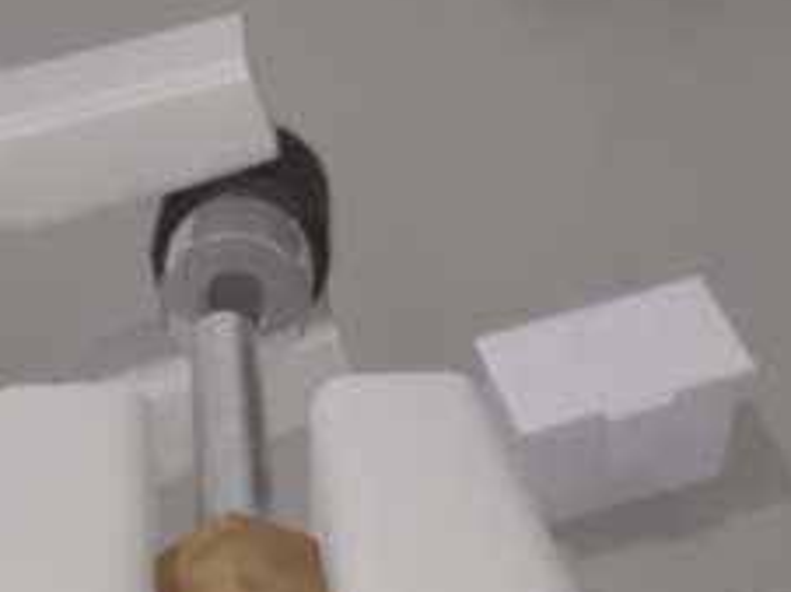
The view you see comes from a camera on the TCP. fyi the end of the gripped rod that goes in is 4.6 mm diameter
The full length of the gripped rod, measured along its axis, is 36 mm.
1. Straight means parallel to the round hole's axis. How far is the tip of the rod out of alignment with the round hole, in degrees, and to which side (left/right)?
5 degrees, left

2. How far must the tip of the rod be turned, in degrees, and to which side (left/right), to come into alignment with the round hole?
5 degrees, right

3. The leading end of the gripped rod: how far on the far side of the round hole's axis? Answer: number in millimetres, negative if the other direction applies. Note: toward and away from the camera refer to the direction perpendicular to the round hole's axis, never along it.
-9

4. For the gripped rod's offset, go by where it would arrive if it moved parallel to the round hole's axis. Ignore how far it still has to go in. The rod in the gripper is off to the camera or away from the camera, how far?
To the camera, 9 mm.

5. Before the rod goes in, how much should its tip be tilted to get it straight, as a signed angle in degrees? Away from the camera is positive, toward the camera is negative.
+3°

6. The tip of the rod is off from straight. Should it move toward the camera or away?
away

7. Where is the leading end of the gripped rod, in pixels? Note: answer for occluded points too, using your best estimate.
(223,338)

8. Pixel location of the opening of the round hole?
(235,305)

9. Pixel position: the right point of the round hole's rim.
(269,309)

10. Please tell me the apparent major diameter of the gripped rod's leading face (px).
52

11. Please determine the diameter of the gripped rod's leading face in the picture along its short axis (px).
46

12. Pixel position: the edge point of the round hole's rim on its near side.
(239,273)

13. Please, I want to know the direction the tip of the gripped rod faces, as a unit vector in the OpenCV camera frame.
[-0.02, -0.52, 0.86]

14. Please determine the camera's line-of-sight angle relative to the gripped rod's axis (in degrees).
29

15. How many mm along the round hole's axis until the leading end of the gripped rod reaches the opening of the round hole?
26 mm

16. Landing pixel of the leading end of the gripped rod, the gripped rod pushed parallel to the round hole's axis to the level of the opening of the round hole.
(240,200)

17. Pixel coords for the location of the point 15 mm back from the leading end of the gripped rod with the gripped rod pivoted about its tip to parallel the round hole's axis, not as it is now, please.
(211,447)
